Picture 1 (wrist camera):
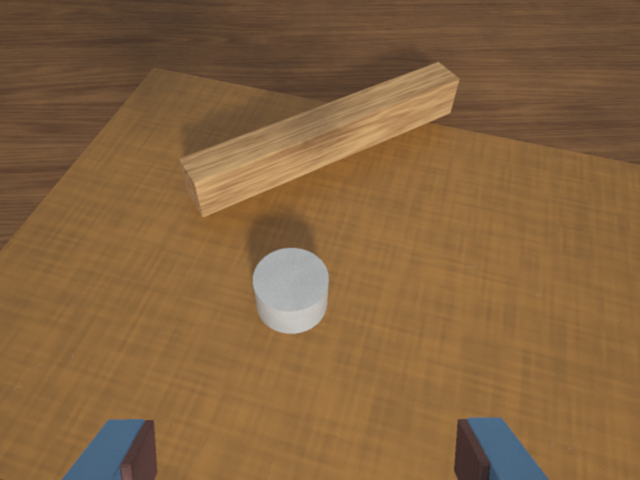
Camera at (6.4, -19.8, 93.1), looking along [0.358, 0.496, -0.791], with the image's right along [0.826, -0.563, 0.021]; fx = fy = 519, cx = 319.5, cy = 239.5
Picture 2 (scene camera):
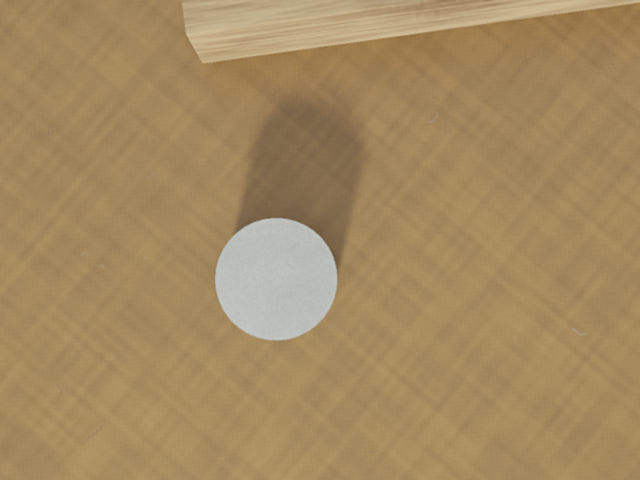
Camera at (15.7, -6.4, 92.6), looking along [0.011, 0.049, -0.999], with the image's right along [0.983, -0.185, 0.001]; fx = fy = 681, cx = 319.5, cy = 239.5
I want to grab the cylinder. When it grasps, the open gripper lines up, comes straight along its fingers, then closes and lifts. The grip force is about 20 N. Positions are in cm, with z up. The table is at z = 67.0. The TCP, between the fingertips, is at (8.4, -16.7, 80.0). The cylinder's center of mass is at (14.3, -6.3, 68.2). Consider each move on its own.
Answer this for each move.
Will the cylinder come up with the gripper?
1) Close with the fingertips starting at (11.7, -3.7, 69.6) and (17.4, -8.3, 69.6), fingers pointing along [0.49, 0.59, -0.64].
Yes
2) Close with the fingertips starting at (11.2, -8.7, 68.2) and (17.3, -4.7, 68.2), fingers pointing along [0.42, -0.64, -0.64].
Yes
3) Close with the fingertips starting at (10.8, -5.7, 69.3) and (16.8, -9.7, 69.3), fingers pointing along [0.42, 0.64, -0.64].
No
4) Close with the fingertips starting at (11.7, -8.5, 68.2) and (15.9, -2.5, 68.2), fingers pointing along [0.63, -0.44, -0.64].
Yes
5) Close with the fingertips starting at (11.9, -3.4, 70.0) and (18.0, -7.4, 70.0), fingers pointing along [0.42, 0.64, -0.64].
No
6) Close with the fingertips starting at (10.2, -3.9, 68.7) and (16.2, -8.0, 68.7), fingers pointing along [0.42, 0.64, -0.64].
Yes
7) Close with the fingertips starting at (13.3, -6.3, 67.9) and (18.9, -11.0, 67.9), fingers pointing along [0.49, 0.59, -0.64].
No
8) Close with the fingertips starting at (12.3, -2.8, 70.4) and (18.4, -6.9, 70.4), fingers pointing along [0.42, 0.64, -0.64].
No
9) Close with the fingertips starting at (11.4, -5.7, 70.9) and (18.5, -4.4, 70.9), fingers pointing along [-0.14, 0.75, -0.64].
No
